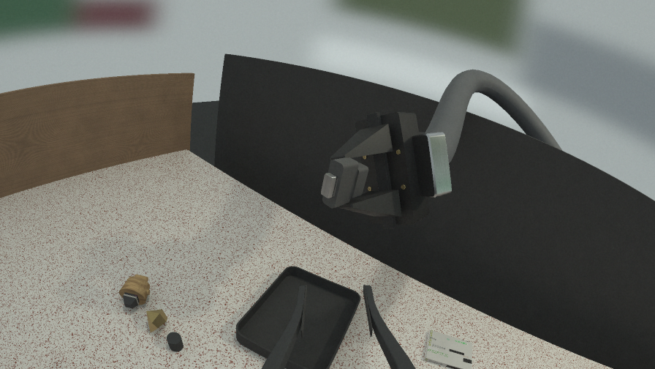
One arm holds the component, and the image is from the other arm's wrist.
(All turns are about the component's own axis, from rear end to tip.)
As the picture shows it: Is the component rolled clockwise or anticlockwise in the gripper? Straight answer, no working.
clockwise
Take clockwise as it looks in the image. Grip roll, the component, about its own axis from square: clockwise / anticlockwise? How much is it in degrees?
28° clockwise
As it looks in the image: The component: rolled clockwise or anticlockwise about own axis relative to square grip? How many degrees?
28° clockwise
